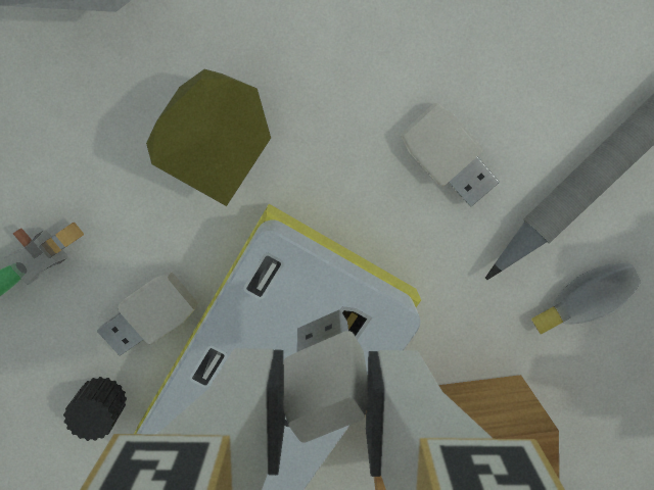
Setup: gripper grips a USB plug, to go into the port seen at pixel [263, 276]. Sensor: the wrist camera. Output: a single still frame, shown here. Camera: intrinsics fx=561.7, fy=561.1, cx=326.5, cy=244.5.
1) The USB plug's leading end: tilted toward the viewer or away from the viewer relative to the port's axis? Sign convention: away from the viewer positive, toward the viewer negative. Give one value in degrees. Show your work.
Leading end at (322, 324)
30 mm back along its center line: (326, 410)
If it were straight, that would be at (324, 389)
The difference has a component of 22.2 px away from the viewer
At about 4.36 px/mm, that's 22.2 / 4.36 = 5.1 mm
Its back end leans asin(5.1 / 30) = 10° that way, so its leading end points toward the viewer
=> -10
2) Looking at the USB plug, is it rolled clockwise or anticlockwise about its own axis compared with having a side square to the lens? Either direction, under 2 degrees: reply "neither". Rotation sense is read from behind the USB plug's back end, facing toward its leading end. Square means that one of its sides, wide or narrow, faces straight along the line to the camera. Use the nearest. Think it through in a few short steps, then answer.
Across its leading end, its midline runs from (301, 334) to (343, 315)
Square to the camera, that would run from (298, 326) to (346, 323)
So it's rolled about 25° anticlockwise
=> anticlockwise
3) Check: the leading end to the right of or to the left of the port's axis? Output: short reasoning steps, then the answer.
Leading end at (322, 324), port at (263, 276)
Gap along the axis ≈ 29.4 mm
Pushed straight in, it lands at (321, 282)
Its miss has a component of 57.7 px to the right
Scale that way ≈ 3.34 px/mm
Offset = 57.7 / 3.34 = 17.3 mm
=> right
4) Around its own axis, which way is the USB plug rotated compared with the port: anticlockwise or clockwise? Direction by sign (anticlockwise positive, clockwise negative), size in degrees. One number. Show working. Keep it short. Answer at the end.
Across its leading end, its midline runs from (301, 334) to (343, 315)
Matched to the port, that would run from (310, 341) to (335, 307)
So it's rolled about 31° clockwise
=> -31
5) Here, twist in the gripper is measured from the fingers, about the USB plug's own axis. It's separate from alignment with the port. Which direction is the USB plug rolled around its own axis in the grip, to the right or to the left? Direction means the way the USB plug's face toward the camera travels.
left
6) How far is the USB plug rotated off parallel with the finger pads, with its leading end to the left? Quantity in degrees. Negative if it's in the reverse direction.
2
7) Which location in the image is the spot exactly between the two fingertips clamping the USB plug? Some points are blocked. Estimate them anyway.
(325, 389)
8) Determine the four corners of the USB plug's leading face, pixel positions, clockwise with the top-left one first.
(296, 327), (339, 308), (347, 322), (305, 340)
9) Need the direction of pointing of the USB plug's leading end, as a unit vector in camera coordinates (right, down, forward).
[-0.03, -0.46, 0.89]
